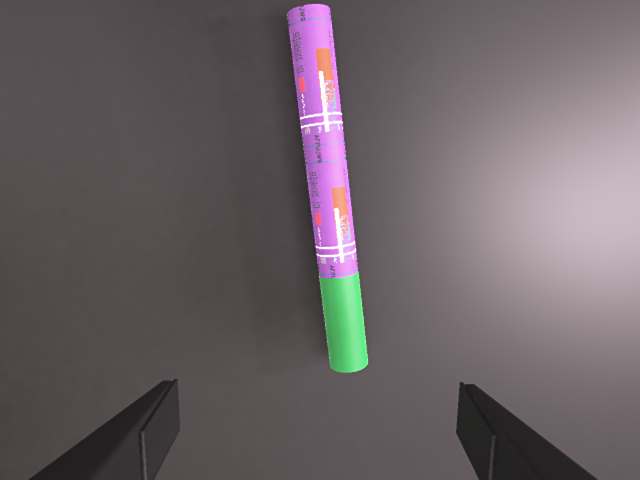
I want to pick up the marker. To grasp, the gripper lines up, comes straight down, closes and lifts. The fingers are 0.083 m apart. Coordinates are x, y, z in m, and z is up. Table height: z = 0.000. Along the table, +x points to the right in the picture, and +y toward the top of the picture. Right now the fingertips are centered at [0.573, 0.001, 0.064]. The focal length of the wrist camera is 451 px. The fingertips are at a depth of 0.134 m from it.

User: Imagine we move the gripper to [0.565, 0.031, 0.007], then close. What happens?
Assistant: It's held firmly, and lifts cleanly.
